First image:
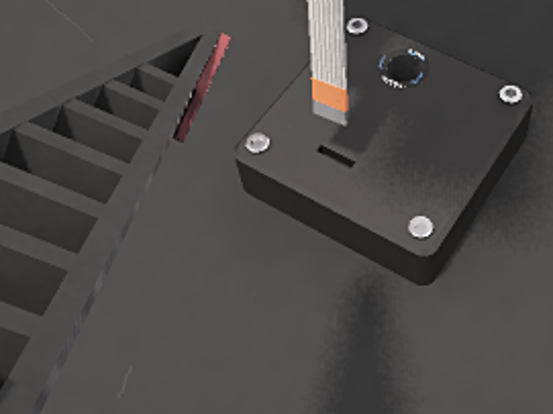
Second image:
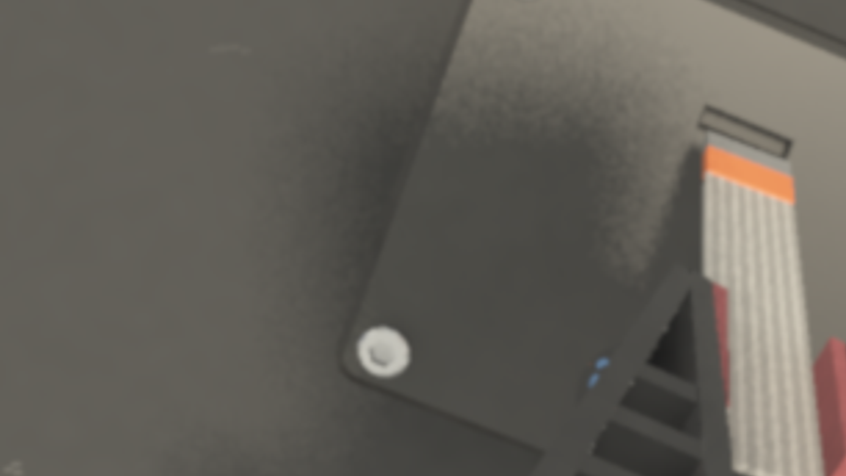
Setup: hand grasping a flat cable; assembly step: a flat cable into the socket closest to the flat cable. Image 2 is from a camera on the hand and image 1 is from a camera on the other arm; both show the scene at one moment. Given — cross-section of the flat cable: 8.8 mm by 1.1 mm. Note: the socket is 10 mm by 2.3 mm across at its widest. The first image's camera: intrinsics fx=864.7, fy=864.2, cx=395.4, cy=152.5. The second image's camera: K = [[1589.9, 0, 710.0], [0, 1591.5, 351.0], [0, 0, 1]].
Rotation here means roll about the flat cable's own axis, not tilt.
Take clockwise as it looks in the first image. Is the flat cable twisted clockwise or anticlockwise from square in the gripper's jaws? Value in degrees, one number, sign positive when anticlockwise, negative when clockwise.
5

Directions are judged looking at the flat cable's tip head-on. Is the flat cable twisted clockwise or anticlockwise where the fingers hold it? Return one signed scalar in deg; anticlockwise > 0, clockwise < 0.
-5

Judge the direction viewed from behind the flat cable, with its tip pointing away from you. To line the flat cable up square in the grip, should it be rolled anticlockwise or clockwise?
clockwise

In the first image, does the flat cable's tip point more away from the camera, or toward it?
away
